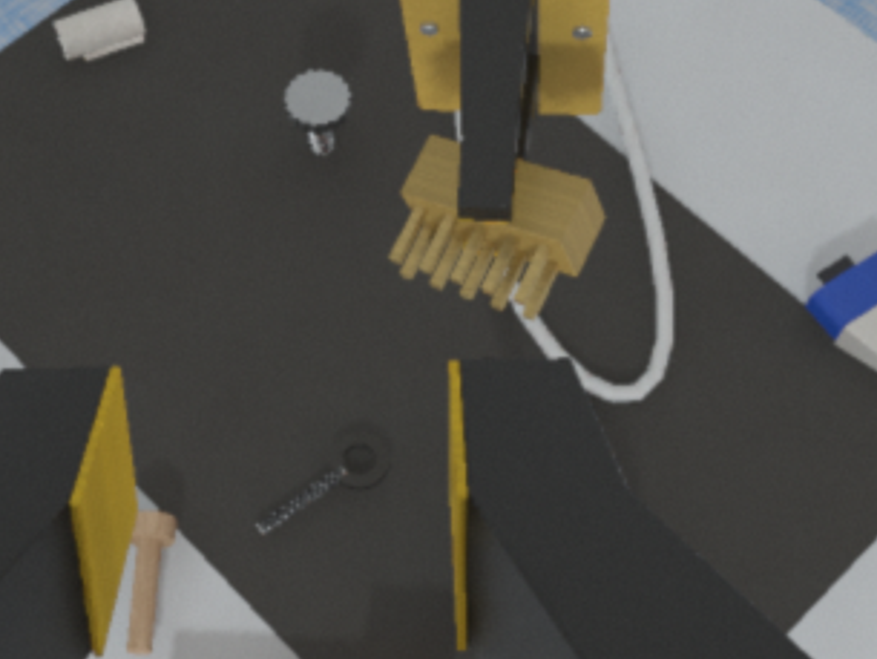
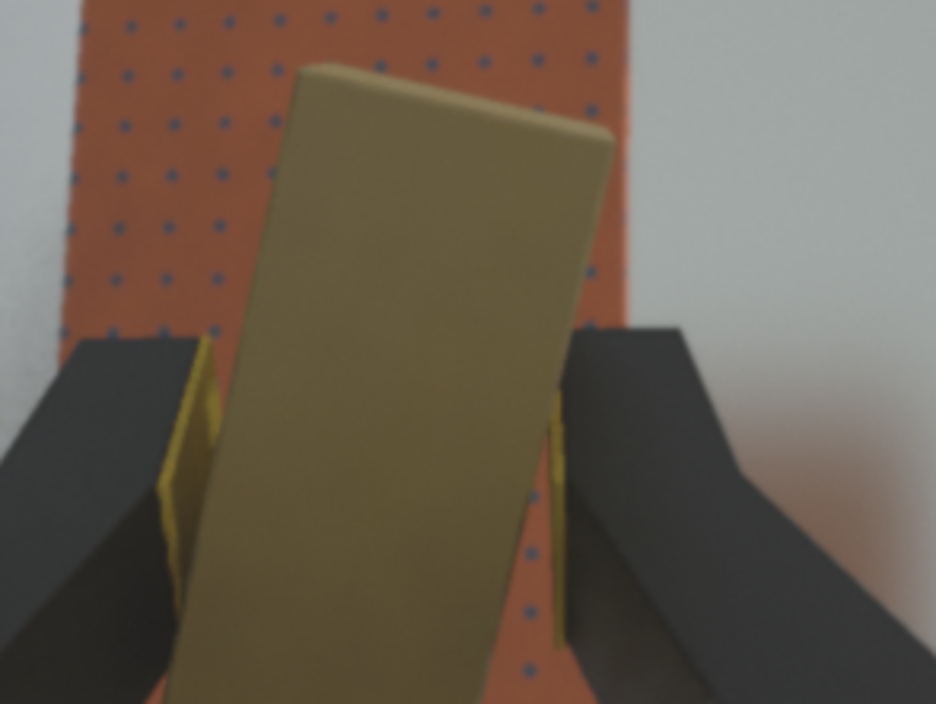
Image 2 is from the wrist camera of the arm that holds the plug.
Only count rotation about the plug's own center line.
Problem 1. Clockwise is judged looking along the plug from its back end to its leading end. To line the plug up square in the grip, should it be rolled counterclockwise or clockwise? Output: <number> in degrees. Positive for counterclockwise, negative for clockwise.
14
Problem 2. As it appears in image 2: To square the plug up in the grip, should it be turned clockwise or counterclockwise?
Counterclockwise
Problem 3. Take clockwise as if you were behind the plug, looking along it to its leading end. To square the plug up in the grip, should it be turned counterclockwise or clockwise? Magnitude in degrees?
Counterclockwise, 14 degrees
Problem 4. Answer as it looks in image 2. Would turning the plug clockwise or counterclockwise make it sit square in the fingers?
Counterclockwise
